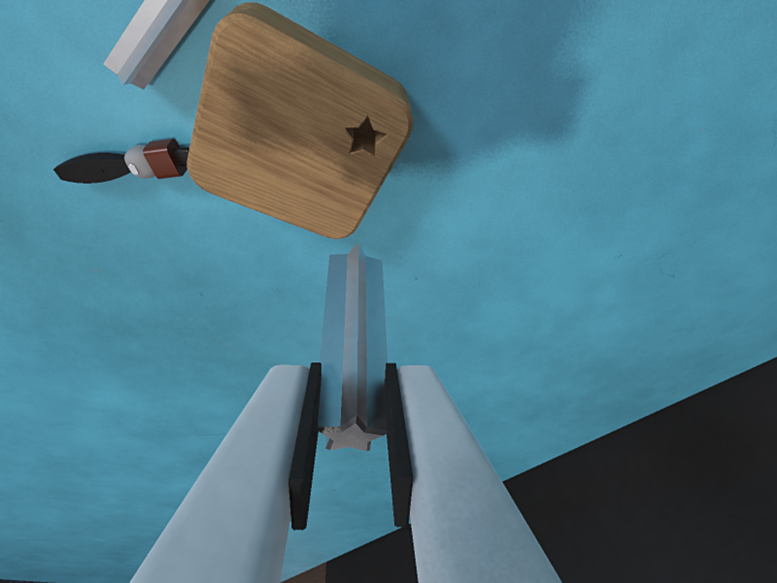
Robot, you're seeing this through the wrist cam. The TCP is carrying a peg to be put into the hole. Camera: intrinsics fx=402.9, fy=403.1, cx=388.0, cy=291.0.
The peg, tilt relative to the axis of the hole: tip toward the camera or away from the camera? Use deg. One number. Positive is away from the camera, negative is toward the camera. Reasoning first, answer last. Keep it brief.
If it were straight, the peg would be seen about 40° from end-on
It's seen about 40° from end-on
Its rear end leans 40 - 40 = 0°
Answer: 0
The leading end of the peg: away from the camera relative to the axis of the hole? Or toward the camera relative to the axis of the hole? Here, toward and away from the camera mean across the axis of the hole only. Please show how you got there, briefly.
Tip at (355, 262), hole at (365, 138)
Gap along the axis ≈ 65.3 mm
Pushed straight in, it lands at (357, 144)
Its miss has a component of 5.8 px away from the camera
Scale that way ≈ 2.73 px/mm
Offset = 5.8 / 2.73 = 2.1 mm
Answer: Away
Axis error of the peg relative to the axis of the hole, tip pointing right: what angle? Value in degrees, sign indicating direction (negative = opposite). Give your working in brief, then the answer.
Tip at (355, 262)
30 mm back along its center line: (353, 365)
If it were straight, that would be at (353, 365)
The difference has a component of 0.1 px left
At about 5.3 px/mm, that's 0.1 / 5.3 = 0.0 mm
Its rear end leans asin(0.0 / 30) = 0° that way
Answer: 0
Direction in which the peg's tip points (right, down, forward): [-0.05, -0.70, 0.71]
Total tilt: 0 deg
